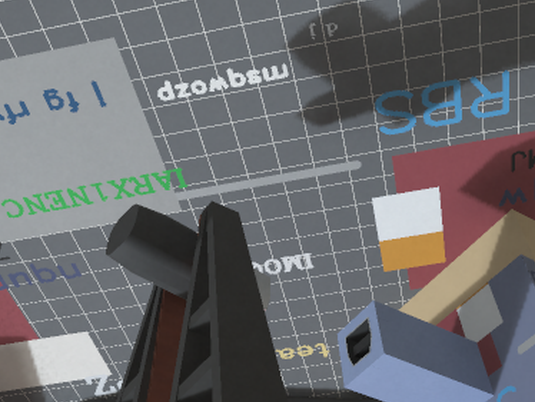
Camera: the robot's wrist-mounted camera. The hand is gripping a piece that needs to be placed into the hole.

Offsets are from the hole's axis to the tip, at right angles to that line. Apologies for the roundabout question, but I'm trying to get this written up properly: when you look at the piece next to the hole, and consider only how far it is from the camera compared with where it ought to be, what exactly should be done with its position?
Move it farther from the camera
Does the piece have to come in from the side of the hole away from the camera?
No
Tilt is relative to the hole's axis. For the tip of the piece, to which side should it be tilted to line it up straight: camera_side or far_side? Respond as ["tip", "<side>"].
["tip", "camera_side"]
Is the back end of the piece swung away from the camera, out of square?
No
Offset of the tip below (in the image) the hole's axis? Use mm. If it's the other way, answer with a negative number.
-1
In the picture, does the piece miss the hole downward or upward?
It misses upward in the picture.
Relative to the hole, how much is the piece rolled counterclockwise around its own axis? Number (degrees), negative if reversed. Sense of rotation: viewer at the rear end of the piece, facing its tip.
-3
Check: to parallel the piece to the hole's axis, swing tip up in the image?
yes
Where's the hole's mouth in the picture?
(359, 343)
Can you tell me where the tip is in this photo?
(259, 301)
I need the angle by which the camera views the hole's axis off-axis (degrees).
56°
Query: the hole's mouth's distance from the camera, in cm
16.0 cm
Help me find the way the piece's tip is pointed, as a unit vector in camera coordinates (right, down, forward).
[0.77, 0.52, 0.36]
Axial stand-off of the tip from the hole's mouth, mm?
27 mm
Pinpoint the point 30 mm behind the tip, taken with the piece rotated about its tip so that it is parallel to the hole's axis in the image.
(127, 251)
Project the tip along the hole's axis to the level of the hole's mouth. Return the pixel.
(363, 341)
